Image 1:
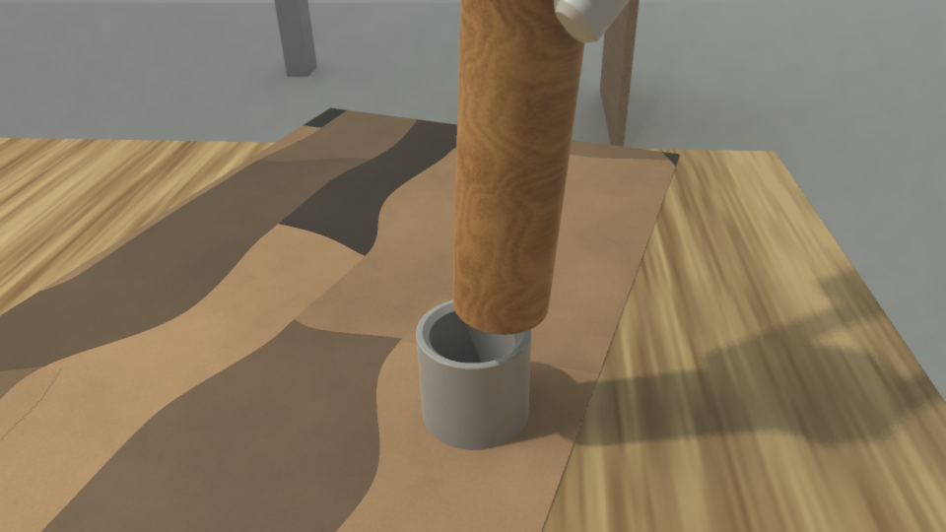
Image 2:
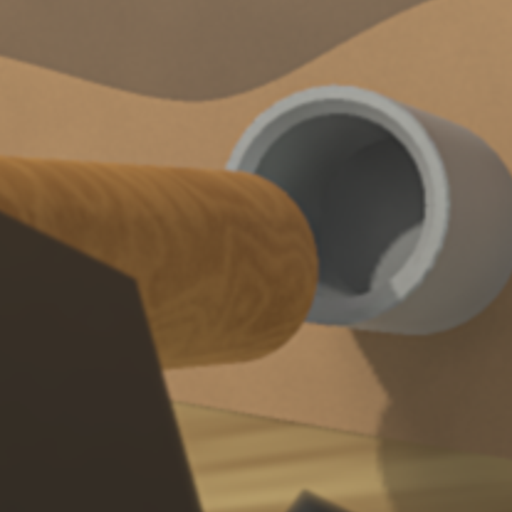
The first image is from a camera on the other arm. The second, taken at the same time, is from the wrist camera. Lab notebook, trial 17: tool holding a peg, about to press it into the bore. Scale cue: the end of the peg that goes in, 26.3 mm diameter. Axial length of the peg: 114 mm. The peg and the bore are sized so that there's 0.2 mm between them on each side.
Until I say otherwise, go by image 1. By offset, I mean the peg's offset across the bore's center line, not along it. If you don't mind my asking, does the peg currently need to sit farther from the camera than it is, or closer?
farther
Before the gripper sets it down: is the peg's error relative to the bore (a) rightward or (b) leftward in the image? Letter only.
a
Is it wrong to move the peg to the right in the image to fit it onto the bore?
Yes
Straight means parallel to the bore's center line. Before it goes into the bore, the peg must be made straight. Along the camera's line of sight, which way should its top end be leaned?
Away from the camera
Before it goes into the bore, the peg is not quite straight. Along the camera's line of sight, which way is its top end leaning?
Toward the camera
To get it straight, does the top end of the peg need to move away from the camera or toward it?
Away
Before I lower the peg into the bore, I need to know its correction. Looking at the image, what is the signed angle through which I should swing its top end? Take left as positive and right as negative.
3°
